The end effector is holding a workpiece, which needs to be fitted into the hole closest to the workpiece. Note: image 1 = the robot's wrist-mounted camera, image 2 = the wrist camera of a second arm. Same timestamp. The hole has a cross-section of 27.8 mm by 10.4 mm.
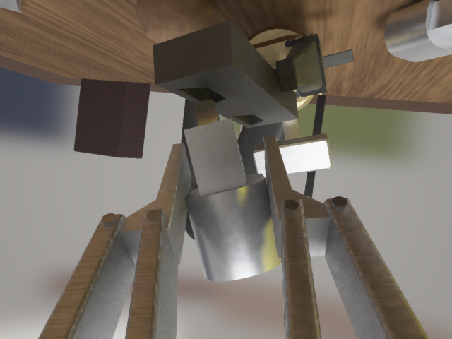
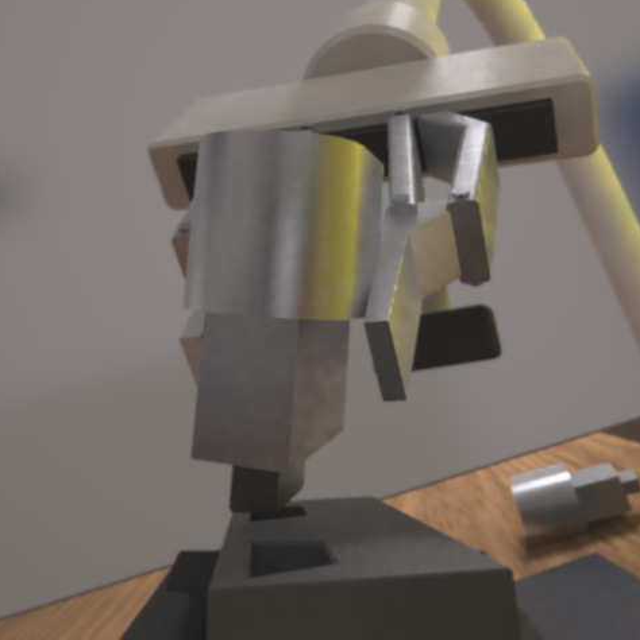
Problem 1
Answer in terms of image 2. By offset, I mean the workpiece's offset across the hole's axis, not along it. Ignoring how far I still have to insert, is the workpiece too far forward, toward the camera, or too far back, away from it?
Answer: It's too far forward.

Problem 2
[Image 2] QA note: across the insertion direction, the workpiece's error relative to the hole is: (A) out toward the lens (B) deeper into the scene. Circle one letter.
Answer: A

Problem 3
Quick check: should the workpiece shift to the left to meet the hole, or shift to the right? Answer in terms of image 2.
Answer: It should shift to the right.

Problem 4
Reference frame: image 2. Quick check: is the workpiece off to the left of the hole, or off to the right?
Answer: It's off to the left.

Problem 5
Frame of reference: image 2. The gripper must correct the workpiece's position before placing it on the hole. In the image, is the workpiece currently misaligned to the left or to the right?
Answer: To the left

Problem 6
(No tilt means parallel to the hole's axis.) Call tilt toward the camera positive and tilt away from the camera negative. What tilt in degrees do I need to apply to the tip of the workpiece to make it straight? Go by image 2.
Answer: +12.5°

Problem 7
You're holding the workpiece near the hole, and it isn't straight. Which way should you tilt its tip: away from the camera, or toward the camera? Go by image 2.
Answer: toward

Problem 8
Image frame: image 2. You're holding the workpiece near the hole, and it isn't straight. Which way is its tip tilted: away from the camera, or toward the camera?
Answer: away

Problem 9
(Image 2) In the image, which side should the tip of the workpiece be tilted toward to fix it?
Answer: Right

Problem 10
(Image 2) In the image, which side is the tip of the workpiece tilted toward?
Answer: Left
